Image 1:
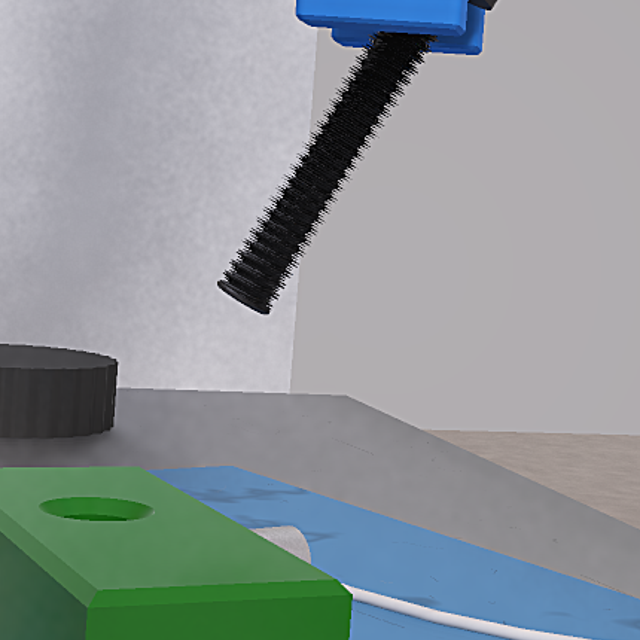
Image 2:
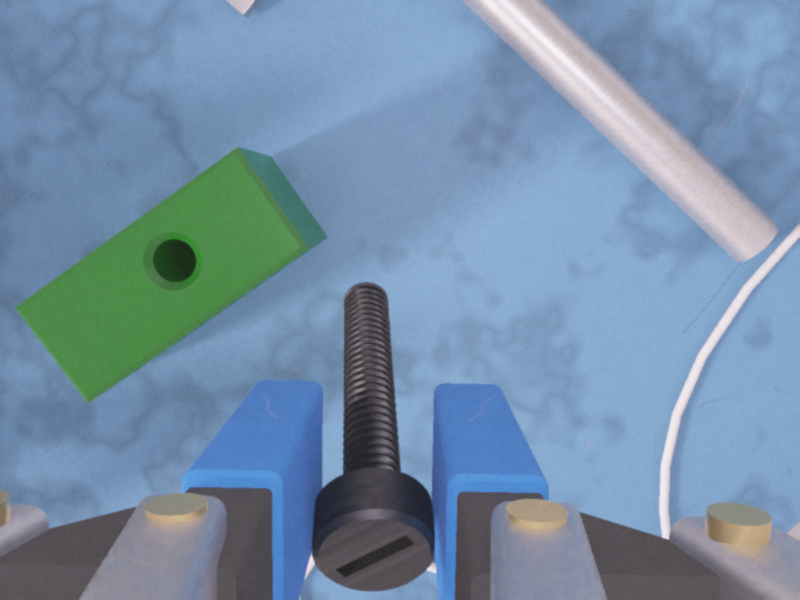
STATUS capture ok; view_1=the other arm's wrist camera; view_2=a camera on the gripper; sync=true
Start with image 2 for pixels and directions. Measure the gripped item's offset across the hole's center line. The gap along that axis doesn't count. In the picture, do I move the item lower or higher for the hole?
Move it higher in the picture.
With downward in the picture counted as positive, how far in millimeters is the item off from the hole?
+5.1 mm
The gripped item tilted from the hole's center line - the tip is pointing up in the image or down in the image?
Up
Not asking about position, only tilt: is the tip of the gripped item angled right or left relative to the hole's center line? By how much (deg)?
Left, 3 degrees
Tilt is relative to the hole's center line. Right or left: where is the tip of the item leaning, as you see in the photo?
left
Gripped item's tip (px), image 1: x=241, y=300
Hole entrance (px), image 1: x=97, y=508
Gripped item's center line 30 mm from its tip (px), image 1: x=366, y=97
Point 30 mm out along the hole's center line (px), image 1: x=118, y=218
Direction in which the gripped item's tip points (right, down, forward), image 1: [-0.53, 0.85, 0.04]
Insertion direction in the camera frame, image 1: [-0.08, 1.00, 0.05]
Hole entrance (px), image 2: x=172, y=261
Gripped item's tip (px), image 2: x=366, y=299
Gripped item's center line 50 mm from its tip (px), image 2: x=373, y=524
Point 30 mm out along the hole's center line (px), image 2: x=119, y=276
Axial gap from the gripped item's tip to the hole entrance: 19.8 mm
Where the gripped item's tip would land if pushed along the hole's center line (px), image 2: x=370, y=286
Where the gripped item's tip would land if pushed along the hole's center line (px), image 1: x=230, y=455
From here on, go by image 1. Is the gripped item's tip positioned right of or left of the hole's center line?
Right
